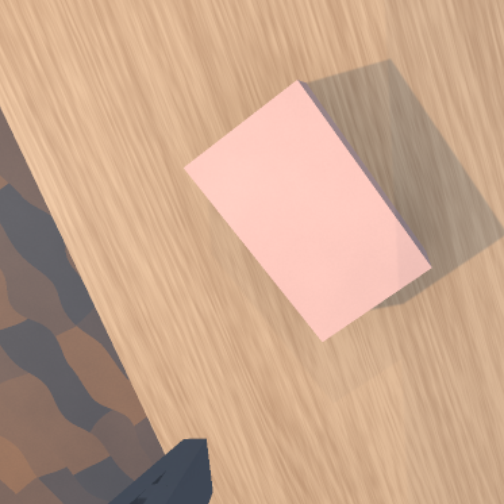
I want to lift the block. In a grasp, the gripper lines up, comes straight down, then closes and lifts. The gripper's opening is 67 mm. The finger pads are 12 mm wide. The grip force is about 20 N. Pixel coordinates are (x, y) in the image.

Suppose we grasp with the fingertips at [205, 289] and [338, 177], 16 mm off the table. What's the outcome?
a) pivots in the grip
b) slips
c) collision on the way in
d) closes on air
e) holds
c
